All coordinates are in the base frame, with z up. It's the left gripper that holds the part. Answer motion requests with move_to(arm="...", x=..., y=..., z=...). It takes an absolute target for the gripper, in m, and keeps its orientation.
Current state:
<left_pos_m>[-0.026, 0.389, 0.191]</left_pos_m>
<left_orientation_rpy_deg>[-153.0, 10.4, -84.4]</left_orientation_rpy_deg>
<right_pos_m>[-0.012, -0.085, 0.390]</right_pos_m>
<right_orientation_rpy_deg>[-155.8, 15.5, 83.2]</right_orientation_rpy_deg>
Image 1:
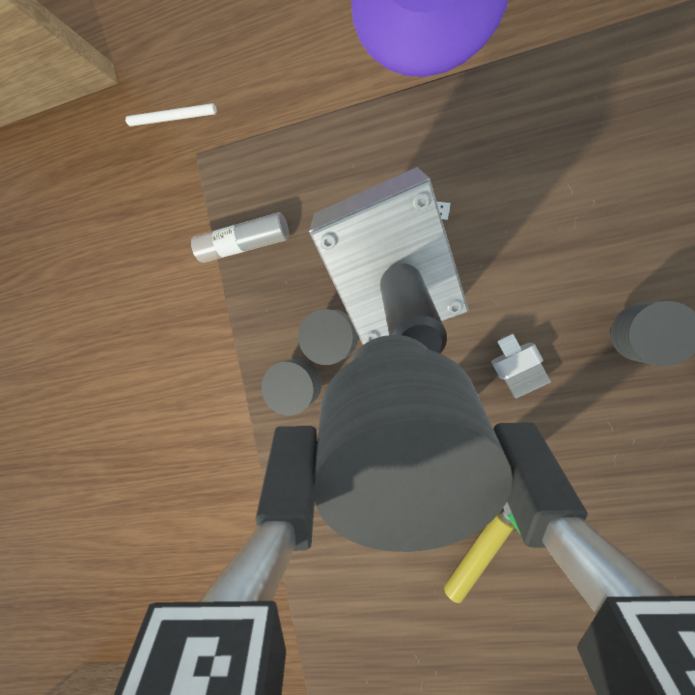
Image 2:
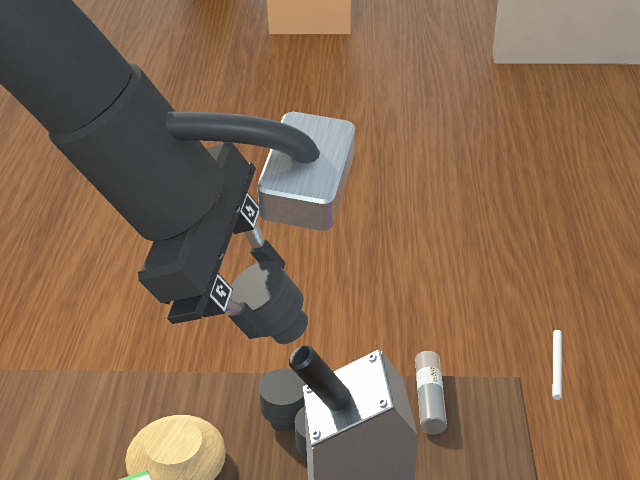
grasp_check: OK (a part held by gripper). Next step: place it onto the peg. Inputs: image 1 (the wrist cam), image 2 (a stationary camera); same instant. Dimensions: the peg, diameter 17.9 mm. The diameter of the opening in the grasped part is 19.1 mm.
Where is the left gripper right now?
[-0.026, 0.389, 0.191]

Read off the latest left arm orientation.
[-153.0, 10.4, -84.4]
